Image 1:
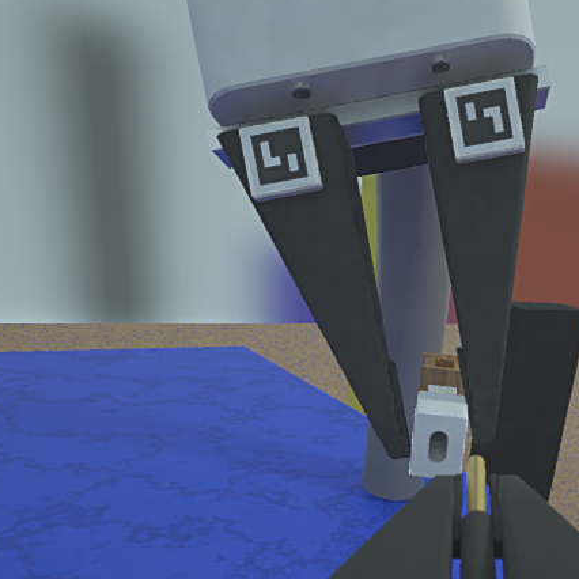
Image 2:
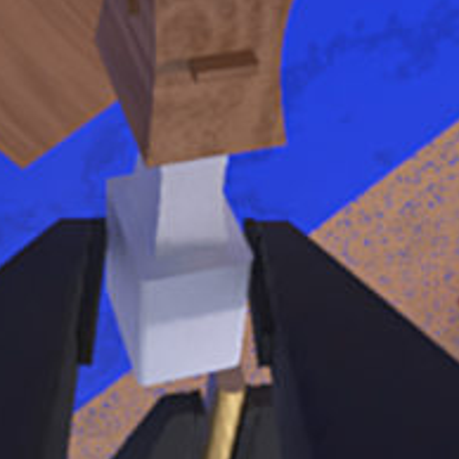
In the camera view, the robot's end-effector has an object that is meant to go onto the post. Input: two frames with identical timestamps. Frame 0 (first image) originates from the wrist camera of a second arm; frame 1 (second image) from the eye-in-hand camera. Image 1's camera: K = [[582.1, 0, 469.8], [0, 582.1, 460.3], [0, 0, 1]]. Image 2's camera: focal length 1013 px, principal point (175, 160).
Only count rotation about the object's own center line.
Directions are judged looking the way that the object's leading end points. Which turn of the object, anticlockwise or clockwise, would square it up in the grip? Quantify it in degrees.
17 degrees clockwise

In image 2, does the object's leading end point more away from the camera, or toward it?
away

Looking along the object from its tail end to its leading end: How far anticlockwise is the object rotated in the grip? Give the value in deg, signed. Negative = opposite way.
17
